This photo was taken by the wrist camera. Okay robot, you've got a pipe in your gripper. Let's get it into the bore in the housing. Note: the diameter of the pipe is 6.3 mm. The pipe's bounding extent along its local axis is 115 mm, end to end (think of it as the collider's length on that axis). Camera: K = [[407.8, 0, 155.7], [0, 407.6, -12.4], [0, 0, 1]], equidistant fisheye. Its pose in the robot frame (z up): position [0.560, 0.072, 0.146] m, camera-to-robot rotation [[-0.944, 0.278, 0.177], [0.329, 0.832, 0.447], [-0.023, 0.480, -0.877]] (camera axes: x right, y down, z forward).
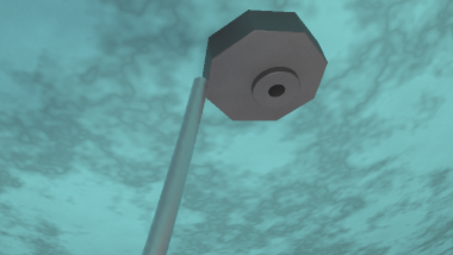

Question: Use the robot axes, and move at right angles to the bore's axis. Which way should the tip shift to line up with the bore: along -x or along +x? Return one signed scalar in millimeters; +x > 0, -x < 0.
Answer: -28.5

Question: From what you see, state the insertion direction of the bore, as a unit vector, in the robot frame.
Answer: [0.00, 0.00, -1.00]

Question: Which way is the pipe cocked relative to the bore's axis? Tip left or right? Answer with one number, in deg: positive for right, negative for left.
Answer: 12.0

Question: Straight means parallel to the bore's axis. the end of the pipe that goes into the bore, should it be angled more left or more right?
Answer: left

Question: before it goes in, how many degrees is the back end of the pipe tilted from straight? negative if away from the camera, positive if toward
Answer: +4.4°

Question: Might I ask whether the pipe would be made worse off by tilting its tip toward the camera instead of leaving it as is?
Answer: No

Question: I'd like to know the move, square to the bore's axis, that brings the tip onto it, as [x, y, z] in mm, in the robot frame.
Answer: [-28.5, 22.9, 0.0]

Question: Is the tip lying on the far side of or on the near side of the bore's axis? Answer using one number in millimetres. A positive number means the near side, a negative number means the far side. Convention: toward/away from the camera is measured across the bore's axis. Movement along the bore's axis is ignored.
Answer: 21.2

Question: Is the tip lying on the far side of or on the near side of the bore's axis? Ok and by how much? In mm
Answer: near side, 21.2 mm

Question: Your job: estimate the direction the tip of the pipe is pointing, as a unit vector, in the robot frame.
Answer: [-0.20, 0.09, -0.98]

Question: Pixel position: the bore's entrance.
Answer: (276, 90)

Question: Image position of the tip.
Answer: (200, 83)

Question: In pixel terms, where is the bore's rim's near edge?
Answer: (275, 84)

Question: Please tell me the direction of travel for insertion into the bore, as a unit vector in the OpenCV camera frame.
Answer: [0.02, -0.48, 0.88]

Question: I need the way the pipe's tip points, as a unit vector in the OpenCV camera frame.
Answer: [0.24, -0.45, 0.86]

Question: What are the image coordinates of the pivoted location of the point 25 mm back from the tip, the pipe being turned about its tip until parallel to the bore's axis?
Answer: (205, 131)

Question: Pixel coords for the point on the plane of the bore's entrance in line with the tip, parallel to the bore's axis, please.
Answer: (199, 70)

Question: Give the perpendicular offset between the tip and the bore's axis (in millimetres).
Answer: 36.6 mm
